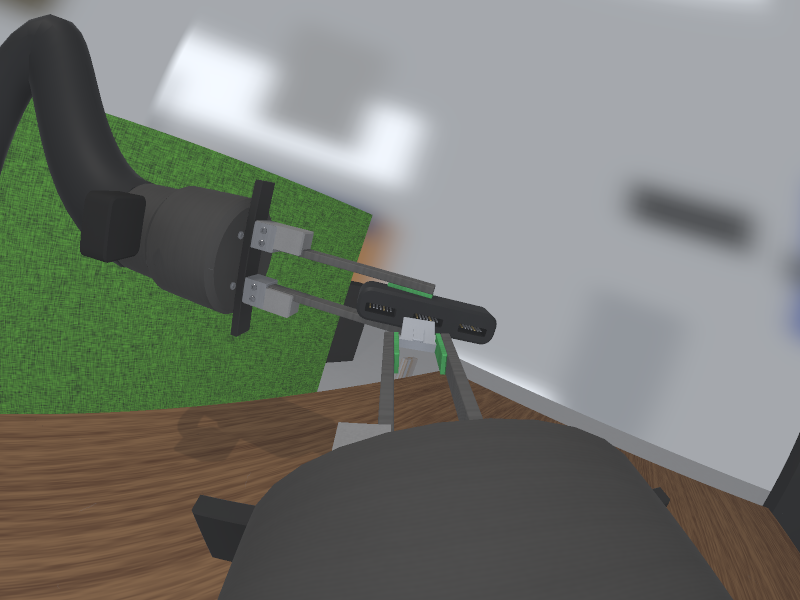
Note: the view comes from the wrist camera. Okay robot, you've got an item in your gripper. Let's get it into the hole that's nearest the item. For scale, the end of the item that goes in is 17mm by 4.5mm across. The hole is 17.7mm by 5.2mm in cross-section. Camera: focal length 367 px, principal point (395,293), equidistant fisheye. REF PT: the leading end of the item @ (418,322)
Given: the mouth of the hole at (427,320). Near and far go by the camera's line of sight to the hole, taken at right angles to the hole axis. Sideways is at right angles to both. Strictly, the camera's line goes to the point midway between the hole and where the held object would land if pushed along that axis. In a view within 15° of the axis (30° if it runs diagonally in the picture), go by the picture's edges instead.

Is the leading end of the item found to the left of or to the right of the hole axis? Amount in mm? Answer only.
Left, 5.0 mm

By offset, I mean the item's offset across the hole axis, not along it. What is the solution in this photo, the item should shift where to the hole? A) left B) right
B

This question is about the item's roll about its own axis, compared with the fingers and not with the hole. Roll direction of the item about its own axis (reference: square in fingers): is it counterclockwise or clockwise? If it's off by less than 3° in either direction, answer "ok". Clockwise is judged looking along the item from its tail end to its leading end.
Clockwise

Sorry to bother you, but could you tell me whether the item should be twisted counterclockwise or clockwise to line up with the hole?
Clockwise

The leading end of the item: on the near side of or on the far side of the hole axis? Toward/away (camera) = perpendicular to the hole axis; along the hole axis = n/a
Near side

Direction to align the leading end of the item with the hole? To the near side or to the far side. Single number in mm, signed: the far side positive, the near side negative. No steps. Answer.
4.9

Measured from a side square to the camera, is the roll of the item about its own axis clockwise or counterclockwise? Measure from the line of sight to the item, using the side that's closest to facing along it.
Clockwise

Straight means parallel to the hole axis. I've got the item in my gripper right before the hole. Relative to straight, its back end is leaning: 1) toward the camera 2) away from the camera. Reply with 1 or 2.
2

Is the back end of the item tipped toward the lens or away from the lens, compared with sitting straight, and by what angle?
Away from the lens, 10°

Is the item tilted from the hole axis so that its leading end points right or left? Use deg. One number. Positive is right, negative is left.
13

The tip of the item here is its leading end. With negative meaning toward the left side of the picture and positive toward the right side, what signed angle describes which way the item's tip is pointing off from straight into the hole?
+13°

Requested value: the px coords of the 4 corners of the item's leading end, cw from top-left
(403,316), (435,321), (433,328), (402,323)

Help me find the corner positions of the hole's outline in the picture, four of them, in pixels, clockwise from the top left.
(414,313), (443,319), (441,328), (411,321)

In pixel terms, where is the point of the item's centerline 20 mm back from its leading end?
(417,344)

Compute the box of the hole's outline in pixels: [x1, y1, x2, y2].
[411, 313, 443, 328]

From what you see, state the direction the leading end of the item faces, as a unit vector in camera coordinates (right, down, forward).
[0.10, -0.47, 0.88]

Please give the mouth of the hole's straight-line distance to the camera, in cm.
21.0 cm

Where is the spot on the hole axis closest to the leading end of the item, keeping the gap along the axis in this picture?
(430,326)

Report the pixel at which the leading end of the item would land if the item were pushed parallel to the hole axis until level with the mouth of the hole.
(416,316)
